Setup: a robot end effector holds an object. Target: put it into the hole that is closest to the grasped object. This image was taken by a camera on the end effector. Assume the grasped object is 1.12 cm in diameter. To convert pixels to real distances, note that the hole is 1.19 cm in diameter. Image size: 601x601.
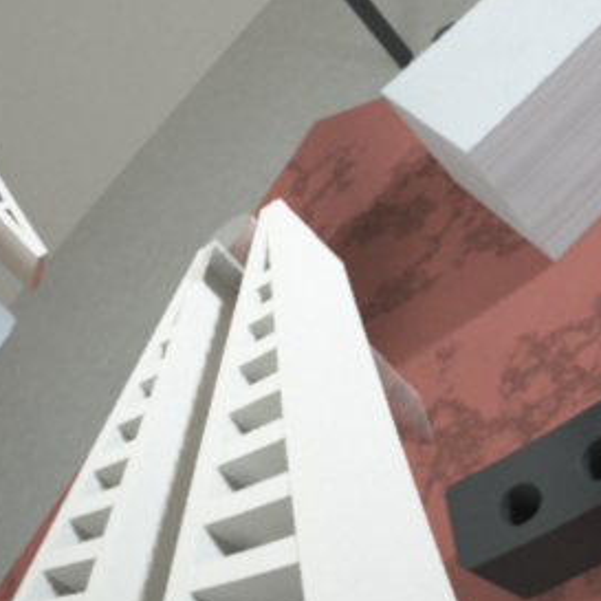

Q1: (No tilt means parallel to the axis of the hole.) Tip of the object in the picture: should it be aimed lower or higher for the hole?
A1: higher
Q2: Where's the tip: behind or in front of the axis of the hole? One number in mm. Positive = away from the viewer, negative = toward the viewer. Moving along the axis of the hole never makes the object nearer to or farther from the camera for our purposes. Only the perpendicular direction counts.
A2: -0.9
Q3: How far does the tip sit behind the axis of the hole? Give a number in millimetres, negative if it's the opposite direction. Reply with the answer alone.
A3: -0.9
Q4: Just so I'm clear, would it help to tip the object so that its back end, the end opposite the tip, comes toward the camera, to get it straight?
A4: Yes
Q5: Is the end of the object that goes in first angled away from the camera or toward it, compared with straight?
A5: toward
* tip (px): x=426, y=440
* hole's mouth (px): x=518, y=504
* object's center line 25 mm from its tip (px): x=354, y=371
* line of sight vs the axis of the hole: 38°
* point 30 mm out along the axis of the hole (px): x=450, y=454
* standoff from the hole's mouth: 39.0 mm
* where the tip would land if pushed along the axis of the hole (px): x=519, y=507
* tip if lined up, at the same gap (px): x=426, y=436
